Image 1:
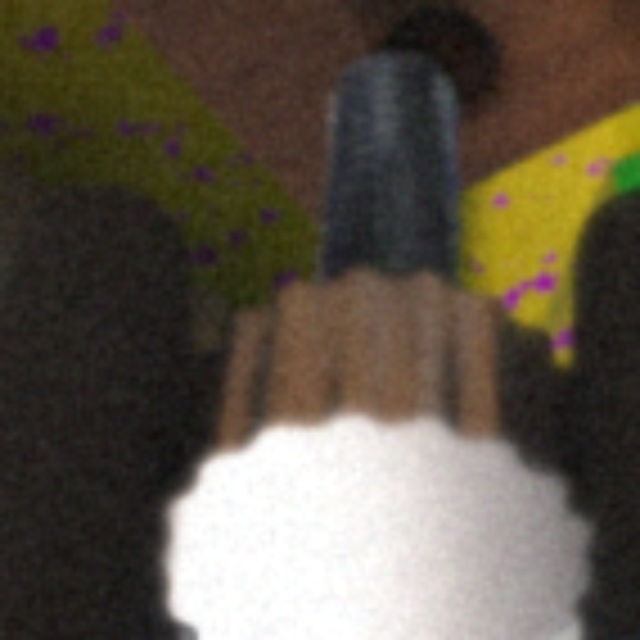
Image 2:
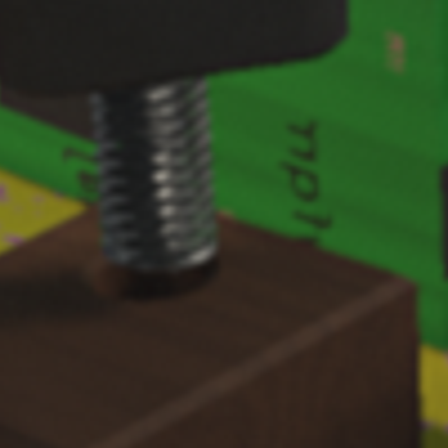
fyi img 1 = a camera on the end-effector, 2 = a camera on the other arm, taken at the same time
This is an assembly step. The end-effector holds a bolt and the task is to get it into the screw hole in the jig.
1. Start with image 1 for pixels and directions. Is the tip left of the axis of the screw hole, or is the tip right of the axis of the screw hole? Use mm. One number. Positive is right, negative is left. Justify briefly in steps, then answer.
Tip at [393, 99], screw hole at [440, 66]
Gap along the axis ≈ 3.0 mm
Pushed straight in, it lands at [394, 67]
Its miss has a component of 45.3 px left
Scale that way ≈ 15.4 px/mm
Offset = 45.3 / 15.4 = 2.9 mm
Answer: -2.9
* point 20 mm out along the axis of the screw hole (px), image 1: [442, 322]
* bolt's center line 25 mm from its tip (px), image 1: [381, 465]
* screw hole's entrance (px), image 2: [151, 270]
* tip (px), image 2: [159, 248]
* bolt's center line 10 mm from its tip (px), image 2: [150, 113]
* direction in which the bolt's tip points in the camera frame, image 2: [0.02, 0.90, 0.44]
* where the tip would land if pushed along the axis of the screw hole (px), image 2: [162, 288]
